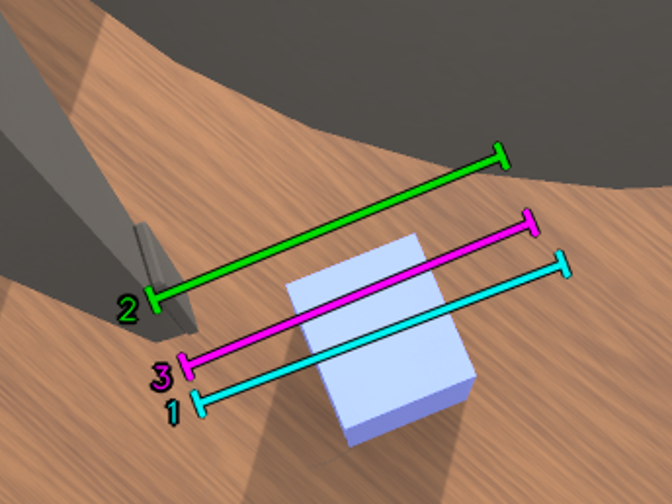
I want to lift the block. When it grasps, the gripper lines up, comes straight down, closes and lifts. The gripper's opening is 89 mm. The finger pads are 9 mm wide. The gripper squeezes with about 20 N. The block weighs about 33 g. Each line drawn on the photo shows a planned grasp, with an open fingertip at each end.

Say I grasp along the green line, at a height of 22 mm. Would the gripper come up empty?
Yes
